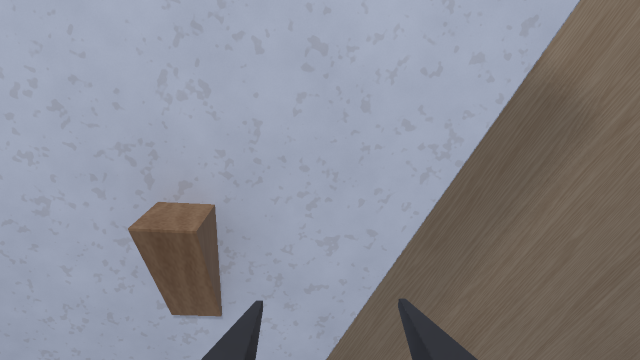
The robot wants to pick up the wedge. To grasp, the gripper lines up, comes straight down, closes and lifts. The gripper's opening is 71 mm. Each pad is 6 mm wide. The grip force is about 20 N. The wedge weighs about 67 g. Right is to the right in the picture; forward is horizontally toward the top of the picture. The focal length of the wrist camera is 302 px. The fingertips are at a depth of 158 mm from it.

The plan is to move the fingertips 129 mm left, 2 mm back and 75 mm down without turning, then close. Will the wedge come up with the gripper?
No

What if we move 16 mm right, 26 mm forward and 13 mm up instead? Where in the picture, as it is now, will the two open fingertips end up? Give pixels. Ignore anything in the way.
(290, 279) and (445, 278)

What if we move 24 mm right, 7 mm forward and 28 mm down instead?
(309, 260) and (426, 259)

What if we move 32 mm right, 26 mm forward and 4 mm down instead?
(323, 256) and (462, 254)

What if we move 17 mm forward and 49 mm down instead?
(272, 227) and (380, 226)

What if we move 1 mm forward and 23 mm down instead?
(268, 273) and (387, 272)

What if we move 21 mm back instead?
(265, 334) and (394, 332)
